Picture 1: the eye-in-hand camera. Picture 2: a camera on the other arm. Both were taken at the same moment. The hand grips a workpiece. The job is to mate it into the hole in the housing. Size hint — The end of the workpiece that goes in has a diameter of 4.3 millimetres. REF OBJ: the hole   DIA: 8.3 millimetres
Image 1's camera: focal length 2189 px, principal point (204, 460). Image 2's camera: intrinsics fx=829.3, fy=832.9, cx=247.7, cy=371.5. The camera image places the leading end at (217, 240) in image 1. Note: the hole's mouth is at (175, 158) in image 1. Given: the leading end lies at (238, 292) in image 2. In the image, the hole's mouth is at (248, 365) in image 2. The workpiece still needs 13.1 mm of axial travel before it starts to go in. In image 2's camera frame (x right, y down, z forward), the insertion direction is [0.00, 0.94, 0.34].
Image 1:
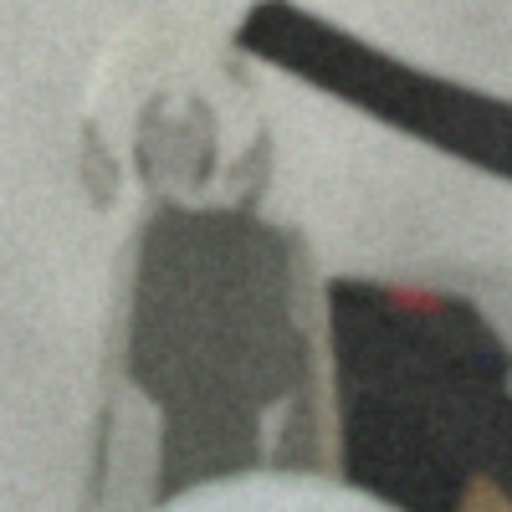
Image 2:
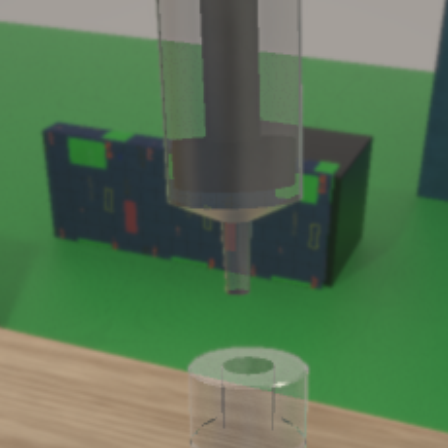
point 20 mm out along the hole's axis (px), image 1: (173, 224)
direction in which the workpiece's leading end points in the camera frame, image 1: [0.02, -0.44, 0.90]
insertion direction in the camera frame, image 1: [0.00, -0.42, 0.91]
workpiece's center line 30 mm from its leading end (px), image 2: (231, 73)
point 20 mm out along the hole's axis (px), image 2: (248, 238)
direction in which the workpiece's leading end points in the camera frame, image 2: [0.03, 0.94, 0.34]
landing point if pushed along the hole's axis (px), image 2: (238, 377)
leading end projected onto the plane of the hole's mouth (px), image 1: (216, 196)

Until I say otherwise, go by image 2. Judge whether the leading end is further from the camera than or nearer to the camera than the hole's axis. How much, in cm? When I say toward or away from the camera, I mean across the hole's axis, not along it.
nearer, 0.52 cm

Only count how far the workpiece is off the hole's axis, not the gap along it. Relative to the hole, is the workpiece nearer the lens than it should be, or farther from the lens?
Nearer

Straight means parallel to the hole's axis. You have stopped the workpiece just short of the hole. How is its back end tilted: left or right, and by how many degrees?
Left, 2°

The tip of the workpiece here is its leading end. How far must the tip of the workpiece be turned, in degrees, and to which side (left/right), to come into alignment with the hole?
2 degrees, left

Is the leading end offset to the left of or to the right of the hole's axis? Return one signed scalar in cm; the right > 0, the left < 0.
-0.15

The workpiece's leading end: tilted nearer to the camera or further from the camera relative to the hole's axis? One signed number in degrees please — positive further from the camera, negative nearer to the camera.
0
